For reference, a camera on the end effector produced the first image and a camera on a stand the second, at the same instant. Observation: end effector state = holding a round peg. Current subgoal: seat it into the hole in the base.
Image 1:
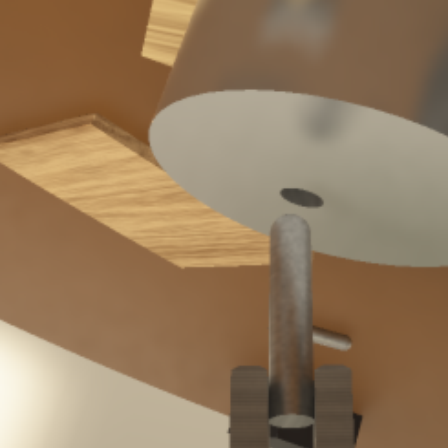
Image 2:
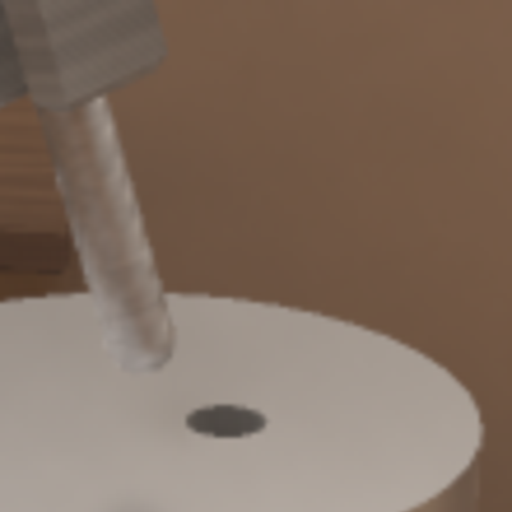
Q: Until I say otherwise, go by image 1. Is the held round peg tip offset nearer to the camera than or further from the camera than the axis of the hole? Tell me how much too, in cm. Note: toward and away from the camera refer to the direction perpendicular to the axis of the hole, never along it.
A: 0.81 cm nearer
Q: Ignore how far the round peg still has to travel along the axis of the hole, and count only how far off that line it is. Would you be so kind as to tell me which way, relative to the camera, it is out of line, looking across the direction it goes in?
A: Toward the camera
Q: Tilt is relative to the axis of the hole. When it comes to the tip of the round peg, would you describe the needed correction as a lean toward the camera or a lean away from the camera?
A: Toward
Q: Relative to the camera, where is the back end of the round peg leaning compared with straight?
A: Toward the camera
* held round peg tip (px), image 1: (290,216)
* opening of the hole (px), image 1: (301,197)
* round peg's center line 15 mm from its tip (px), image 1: (290,317)
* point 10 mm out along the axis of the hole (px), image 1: (284,260)
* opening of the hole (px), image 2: (226,421)
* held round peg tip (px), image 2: (150,372)
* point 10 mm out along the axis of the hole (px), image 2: (228,303)
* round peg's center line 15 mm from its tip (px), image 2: (97,191)
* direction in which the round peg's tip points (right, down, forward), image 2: [0.27, 0.88, 0.40]
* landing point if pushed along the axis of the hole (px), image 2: (148,446)
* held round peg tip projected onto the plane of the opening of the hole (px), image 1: (301,175)
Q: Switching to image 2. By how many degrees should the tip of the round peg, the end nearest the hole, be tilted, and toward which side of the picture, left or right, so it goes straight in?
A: 17° to the left
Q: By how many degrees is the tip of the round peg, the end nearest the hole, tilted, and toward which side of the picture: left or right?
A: 17° to the right
